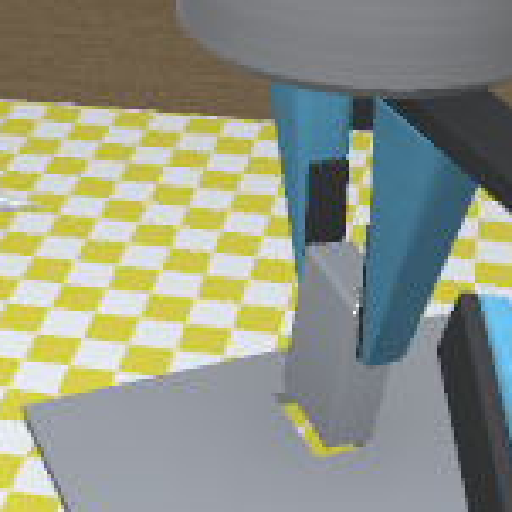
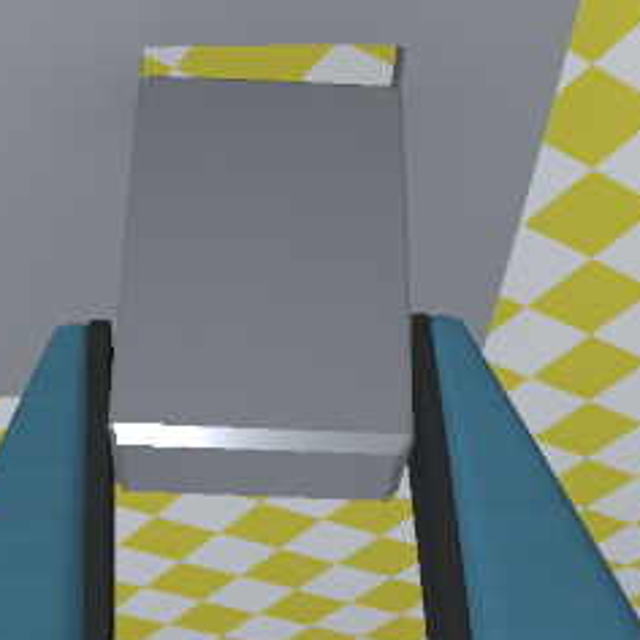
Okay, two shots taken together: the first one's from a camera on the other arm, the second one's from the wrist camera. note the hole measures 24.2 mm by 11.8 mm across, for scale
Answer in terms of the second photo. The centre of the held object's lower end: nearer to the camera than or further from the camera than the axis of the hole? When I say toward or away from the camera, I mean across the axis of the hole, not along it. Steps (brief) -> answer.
The second photo: tip at (268, 111), hole at (271, 90)
The first photo: tip at (325, 413), hole at (318, 419)
Let g be the gap along the axis, d the offset away from the second photo's camera, and s the offset to the right in the second photo
s ≈ -0.4 mm
In the second photo it looks 2.0 mm out along the axis: 0.71 g + 0.7 d = 2.0
In the first photo it looks 1.4 mm across the axis (right is positive): 0.84 d - 0.54 s = 1.4
Solving: g = 1.4 mm, d = 1.4 mm
Answer: further

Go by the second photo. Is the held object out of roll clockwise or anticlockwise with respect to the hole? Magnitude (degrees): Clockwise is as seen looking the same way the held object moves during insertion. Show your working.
Across its tip, its midline runs from (150, 107) to (386, 117)
Matched to the hole, that would run from (150, 107) to (386, 117)
So it's rolled about 0°
Answer: 0 degrees

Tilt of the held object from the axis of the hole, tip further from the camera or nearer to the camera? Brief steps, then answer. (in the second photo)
If it were straight, the held object would be seen about 46° from end-on
It's seen about 51° from end-on
Its tail end leans 51 - 46 = 5° further from the camera, so its tip points nearer to the camera
Answer: nearer
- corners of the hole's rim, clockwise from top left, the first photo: (272, 393), (319, 382), (366, 445), (317, 457)
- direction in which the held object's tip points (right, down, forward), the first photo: [-0.07, 0.76, 0.64]
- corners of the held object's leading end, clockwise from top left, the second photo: (148, 73), (392, 83), (381, 148), (151, 139)
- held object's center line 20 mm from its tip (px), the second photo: (263, 290)
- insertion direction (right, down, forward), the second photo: [-0.05, -0.86, 0.51]
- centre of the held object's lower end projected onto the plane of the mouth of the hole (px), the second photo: (268, 101)
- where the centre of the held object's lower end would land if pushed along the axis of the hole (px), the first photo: (324, 418)
